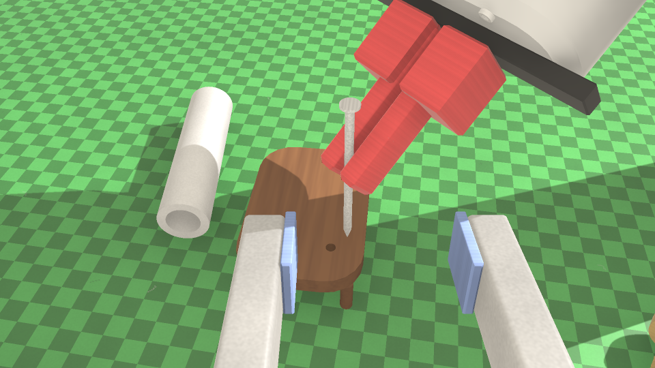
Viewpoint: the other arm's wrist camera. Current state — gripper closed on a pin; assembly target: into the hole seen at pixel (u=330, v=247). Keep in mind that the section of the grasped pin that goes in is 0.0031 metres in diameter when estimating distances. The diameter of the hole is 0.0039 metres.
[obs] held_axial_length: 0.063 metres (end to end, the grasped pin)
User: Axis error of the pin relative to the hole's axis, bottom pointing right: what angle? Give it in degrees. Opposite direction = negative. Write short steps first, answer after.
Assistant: Bottom at (347, 236)
50 mm back along its center line: (349, 136)
If it were straight, that would be at (350, 138)
The difference has a component of 1.5 px left
At about 3.07 px/mm, that's 1.5 / 3.07 = 0.5 mm
Its tail end leans asin(0.5 / 50) = 1° that way, so its bottom points right
=> 1

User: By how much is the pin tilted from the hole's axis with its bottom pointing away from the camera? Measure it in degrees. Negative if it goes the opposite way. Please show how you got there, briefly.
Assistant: Bottom at (347, 236)
50 mm back along its center line: (349, 136)
If it were straight, that would be at (350, 138)
The difference has a component of 1.1 px away from the camera
At about 1.97 px/mm, that's 1.1 / 1.97 = 0.6 mm
Its tail end leans asin(0.6 / 50) = 1° that way, so its bottom points toward the camera
=> -1

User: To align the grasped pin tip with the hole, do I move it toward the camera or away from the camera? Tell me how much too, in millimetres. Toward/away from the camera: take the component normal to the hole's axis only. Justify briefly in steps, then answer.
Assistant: Bottom at (347, 236), hole at (330, 247)
Gap along the axis ≈ 0.2 mm
Pushed straight in, it lands at (347, 236)
Its miss has a component of 11.2 px away from the camera
Scale that way ≈ 2.01 px/mm
Offset = 11.2 / 2.01 = 5.6 mm
=> toward, 5.6 mm

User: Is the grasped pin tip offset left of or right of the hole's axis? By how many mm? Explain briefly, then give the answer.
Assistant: Bottom at (347, 236), hole at (330, 247)
Gap along the axis ≈ 0.2 mm
Pushed straight in, it lands at (347, 236)
Its miss has a component of 16.3 px right
Scale that way ≈ 2.58 px/mm
Offset = 16.3 / 2.58 = 6.3 mm
=> right, 6.3 mm
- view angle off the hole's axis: 38°
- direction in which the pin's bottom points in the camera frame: [0.01, 0.72, 0.70]
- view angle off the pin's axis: 40°
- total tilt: 1°
